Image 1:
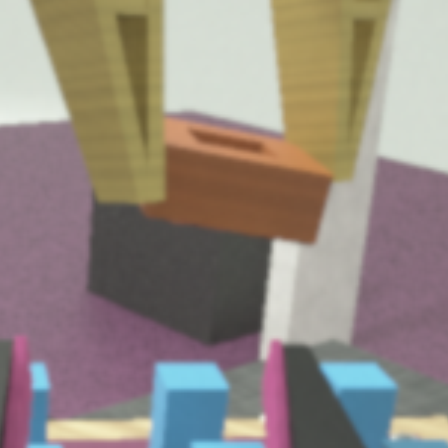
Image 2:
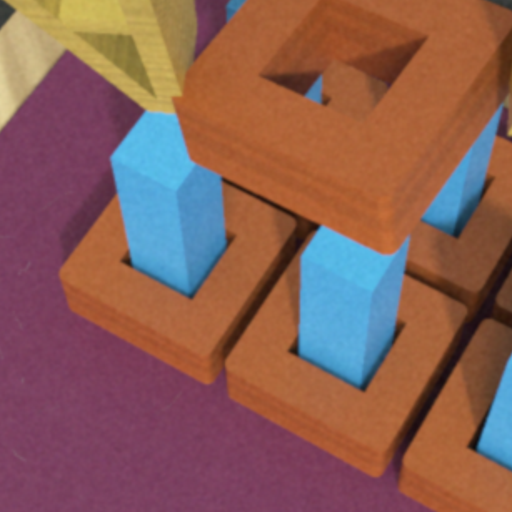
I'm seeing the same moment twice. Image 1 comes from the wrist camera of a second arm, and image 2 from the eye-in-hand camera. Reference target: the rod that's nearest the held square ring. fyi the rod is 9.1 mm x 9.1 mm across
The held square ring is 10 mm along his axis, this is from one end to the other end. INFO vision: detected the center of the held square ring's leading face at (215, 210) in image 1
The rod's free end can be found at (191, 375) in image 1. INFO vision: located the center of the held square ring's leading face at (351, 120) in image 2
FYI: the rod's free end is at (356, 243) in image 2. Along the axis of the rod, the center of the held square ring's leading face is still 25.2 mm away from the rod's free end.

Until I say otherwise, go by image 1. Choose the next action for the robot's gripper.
Swing the held square ring's upper end 8 degrees left, pivoting on its bottom. Twist it 3 degrees counterclockwise, as seen from its upper end. Move the held square ring 1.1 mm left and 1.2 mm towards the camera. Then push it straight on.

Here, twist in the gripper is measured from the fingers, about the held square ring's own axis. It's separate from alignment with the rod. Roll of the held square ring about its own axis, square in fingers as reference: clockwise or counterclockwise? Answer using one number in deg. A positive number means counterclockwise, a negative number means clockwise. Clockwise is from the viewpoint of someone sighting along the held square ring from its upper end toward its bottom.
-29
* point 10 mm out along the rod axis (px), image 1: (197, 312)
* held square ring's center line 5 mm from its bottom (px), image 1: (223, 176)
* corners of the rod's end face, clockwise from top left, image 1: (156, 363), (214, 363), (229, 388), (167, 388)
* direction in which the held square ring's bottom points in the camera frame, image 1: [-0.21, 0.93, 0.30]
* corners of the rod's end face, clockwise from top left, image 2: (341, 196), (410, 231), (372, 292), (301, 255)
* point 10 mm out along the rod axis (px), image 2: (360, 198)
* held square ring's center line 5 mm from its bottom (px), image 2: (347, 88)
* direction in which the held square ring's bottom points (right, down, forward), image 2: [0.12, 0.52, 0.85]
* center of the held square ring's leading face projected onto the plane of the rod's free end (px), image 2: (341, 243)
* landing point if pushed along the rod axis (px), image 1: (199, 373)
